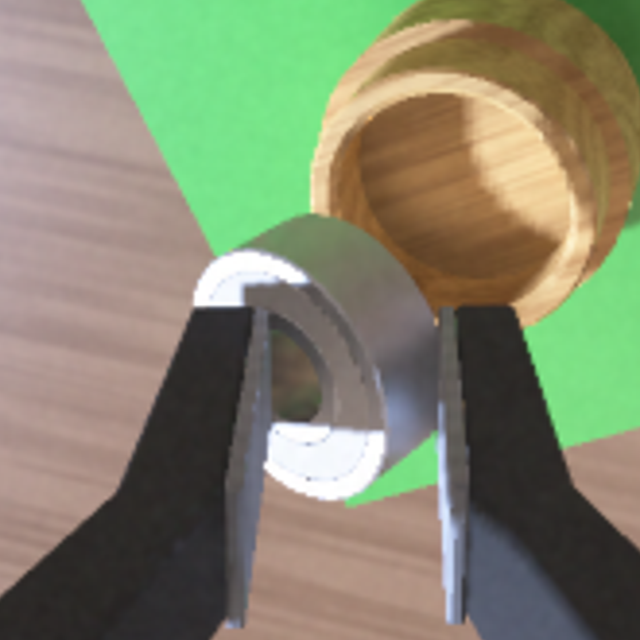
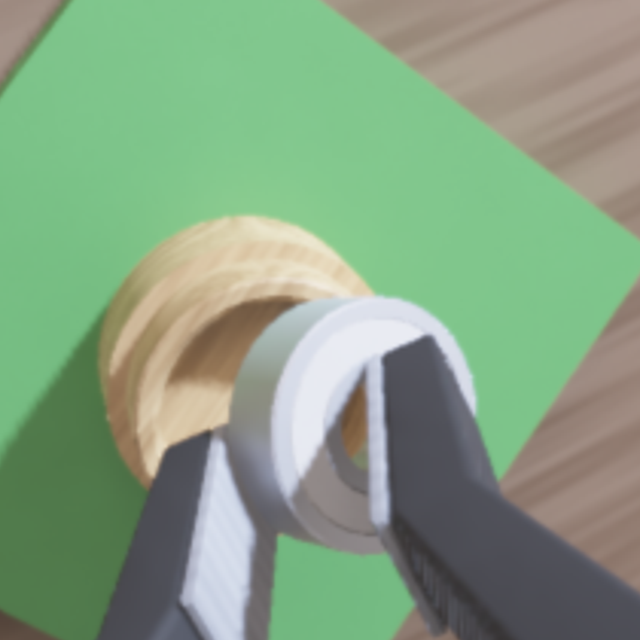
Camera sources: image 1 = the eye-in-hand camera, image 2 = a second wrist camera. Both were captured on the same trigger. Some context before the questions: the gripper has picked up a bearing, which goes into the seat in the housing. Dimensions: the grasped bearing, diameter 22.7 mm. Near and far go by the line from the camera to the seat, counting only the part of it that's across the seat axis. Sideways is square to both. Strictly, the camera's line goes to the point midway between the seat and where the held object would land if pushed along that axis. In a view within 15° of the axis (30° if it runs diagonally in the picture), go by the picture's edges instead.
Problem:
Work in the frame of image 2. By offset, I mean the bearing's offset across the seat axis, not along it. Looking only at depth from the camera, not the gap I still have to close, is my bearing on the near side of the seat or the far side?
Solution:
It's on the near side.
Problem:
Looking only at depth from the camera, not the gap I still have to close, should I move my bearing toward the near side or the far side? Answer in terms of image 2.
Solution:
Toward the far side.
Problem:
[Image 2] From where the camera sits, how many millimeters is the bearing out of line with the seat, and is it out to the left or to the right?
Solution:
4.7 mm, to the right
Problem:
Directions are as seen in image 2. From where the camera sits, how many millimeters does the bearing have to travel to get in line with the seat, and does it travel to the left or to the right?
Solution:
4.7 mm, to the left
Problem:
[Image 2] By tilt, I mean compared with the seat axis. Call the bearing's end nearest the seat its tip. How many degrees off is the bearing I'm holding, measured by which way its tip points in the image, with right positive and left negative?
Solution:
-24°
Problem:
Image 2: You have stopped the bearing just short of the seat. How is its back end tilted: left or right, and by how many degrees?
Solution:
Right, 24°
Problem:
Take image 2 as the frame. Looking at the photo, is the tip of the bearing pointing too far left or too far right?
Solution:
It's pointing too far left.
